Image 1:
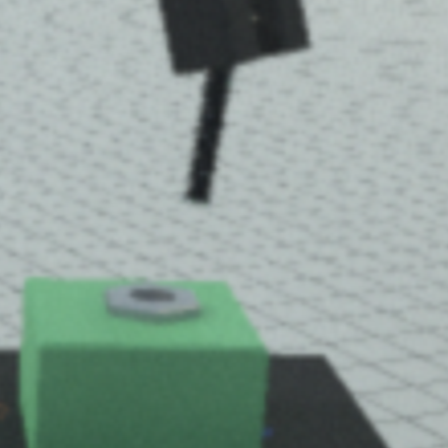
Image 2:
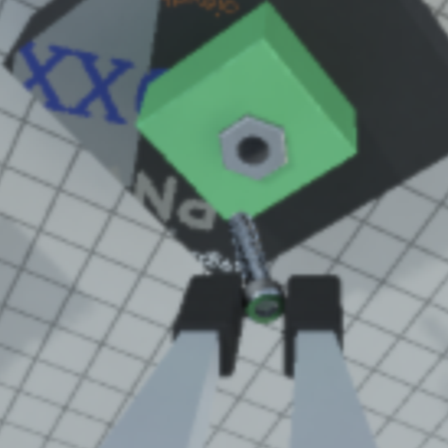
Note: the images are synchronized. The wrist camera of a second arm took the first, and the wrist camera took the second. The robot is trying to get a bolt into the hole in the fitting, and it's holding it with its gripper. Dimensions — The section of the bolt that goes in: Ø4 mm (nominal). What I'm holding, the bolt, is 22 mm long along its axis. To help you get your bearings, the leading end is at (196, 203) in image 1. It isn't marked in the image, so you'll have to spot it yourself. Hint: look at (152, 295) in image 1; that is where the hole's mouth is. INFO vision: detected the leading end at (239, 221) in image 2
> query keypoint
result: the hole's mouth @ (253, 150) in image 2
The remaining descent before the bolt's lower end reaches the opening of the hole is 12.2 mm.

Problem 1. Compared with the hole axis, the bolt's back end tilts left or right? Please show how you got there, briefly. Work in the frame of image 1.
Leading end at (196, 203)
10 mm back along its center line: (212, 115)
If it were straight, that would be at (201, 115)
The difference has a component of 10.4 px right
At about 9.03 px/mm, that's 10.4 / 9.03 = 1.2 mm
Its back end leans asin(1.2 / 10) = 7° that way, so its leading end points left
Answer: Right
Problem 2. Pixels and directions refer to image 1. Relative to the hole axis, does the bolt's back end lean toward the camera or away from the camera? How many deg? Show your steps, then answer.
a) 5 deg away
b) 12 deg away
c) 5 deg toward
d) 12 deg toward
If it were straight, the bolt would be seen about 77° from end-on
It's seen about 89° from end-on
Its back end leans 89 - 77 = 12° away from the camera, so its leading end points toward the camera
Answer: b
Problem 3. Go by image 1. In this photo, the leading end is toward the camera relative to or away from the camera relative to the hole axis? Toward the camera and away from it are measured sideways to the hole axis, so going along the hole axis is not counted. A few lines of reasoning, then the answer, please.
Image 1: leading end at (196, 203), hole at (152, 295)
Image 2: leading end at (239, 221), hole at (253, 150)
Let g be the gap along the axis, d the offset away from image 1's camera, and s the offset to the right in image 1
s ≈ 4.3 mm
In image 1 it looks 10.6 mm out along the axis: 0.96 g + 0.28 d = 10.6
In image 2 it looks -0.8 mm across the axis (right is positive): 0.82 d + 0.57 s = -0.8
Solving: g = 12.2 mm, d = -4.0 mm
Answer: Toward
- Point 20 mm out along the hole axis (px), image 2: (245, 220)
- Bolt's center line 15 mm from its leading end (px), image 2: (257, 279)
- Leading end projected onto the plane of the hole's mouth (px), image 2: (244, 179)
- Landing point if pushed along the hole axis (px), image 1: (189, 307)
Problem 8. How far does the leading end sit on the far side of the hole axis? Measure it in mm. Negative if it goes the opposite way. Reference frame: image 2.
5.8
